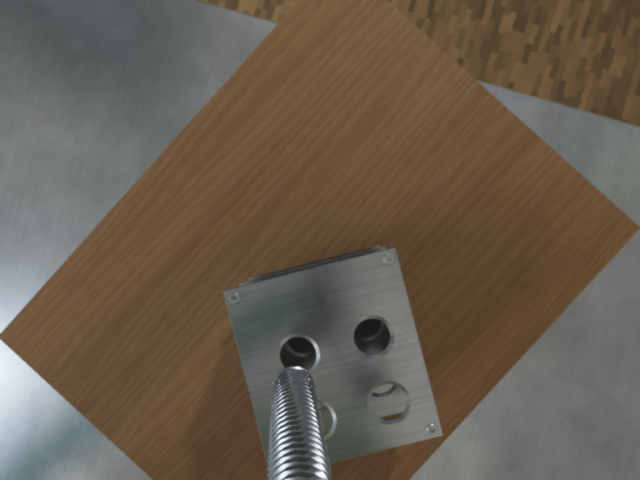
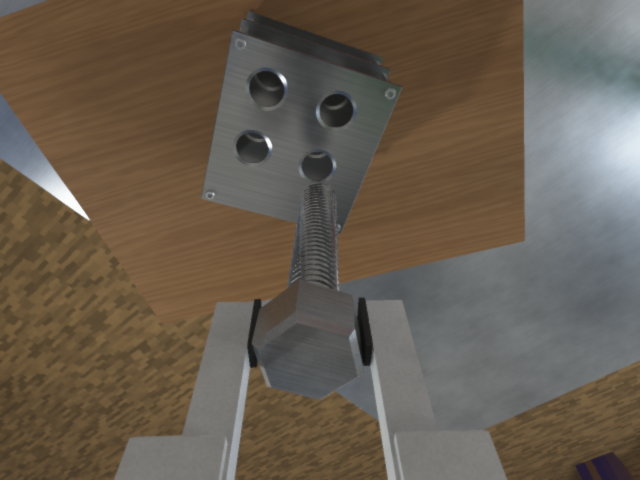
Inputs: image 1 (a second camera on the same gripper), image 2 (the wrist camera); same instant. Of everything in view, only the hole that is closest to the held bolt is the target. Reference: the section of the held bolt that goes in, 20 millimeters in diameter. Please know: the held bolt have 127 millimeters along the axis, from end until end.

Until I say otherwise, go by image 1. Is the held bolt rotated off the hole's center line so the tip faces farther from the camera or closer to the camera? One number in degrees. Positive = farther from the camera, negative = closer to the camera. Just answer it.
-3
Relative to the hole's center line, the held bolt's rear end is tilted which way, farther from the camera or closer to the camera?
Farther
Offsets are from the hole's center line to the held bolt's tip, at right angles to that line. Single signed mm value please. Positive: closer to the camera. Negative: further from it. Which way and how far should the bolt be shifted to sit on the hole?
1.5
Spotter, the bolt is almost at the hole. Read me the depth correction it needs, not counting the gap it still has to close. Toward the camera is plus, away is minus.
+1.5 mm
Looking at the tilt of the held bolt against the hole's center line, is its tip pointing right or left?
Left
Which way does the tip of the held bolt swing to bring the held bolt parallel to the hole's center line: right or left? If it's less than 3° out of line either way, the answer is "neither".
Right
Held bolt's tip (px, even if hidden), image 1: [294, 386]
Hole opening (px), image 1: [298, 355]
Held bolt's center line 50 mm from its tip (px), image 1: [297, 446]
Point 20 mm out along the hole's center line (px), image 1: [295, 366]
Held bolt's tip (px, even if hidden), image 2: [318, 198]
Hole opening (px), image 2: [317, 167]
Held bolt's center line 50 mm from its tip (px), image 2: [316, 240]
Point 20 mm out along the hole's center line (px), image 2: [317, 181]
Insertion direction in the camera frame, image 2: [-0.02, -0.57, 0.82]
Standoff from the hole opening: 44.7 mm
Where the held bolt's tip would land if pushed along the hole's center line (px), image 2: [317, 163]
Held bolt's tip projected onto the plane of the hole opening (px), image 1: [300, 358]
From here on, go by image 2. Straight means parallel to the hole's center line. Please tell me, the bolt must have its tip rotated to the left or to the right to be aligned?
To the left.
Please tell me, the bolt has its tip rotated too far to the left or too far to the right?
Too far to the right.
